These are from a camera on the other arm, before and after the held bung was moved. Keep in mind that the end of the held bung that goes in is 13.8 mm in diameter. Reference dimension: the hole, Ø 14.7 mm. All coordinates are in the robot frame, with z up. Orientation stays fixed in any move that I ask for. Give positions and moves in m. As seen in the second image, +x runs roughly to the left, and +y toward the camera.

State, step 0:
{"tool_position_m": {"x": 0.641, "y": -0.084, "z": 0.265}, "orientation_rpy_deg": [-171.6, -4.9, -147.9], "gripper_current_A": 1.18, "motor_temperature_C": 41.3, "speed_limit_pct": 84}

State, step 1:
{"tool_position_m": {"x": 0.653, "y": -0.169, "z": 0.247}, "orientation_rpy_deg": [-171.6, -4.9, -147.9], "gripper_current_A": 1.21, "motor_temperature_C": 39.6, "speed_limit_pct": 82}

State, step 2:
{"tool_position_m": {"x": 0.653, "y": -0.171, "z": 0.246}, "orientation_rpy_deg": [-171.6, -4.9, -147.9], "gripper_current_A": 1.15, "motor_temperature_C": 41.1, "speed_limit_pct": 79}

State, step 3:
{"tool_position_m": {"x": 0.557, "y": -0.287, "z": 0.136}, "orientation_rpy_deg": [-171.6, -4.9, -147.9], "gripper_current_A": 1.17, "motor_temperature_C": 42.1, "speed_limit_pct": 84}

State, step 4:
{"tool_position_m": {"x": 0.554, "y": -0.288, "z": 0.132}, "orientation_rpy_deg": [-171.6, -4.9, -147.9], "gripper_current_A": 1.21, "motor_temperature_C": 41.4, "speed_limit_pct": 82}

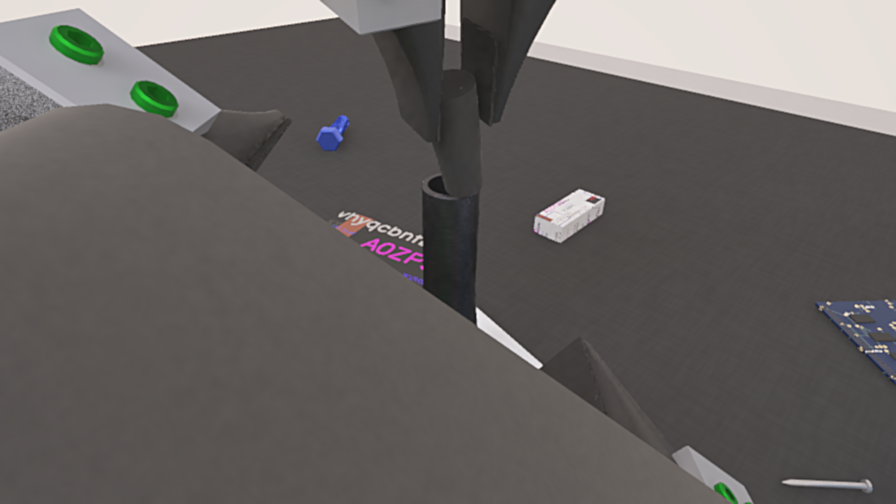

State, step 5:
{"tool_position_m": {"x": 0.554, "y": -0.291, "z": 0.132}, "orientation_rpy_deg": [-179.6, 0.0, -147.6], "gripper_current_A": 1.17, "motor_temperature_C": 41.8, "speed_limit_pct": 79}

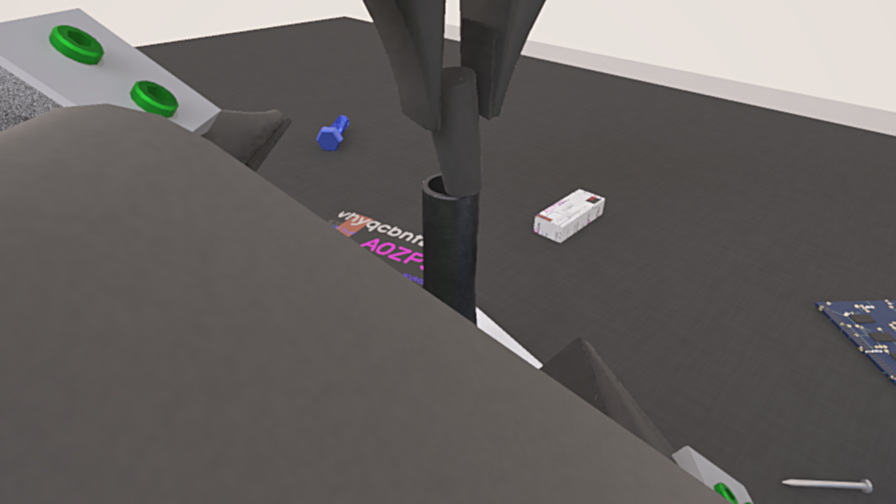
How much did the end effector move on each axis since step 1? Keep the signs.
{"x": -0.099, "y": -0.122, "z": -0.115}
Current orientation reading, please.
[-179.6, 0.0, -147.6]
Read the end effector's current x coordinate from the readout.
0.554 m
